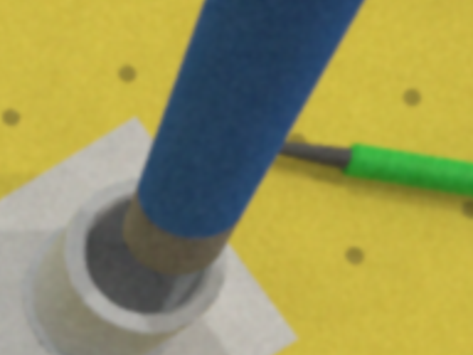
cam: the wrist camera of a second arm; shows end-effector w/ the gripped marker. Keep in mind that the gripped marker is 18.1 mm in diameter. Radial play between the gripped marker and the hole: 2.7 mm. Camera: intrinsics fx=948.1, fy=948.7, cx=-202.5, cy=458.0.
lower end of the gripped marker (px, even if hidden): (173,233)
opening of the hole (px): (147,254)
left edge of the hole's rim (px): (86,253)
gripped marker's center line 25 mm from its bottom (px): (212,149)
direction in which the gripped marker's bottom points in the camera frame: [0.12, 0.32, 0.94]
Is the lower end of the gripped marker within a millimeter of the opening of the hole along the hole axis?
no
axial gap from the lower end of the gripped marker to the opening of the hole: 9.7 mm
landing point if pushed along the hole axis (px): (153,252)
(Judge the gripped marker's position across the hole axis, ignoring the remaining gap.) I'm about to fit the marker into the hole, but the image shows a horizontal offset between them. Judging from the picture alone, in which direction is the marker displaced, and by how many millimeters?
Right, 1.2 mm.
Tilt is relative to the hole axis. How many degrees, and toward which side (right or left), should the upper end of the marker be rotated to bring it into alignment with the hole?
7° to the right
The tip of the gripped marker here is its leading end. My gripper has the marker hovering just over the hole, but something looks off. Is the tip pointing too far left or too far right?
Too far right.
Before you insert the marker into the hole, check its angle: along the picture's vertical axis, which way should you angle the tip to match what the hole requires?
Up
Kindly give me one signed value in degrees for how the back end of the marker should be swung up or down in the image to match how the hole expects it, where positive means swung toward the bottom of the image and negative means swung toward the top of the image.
+10°
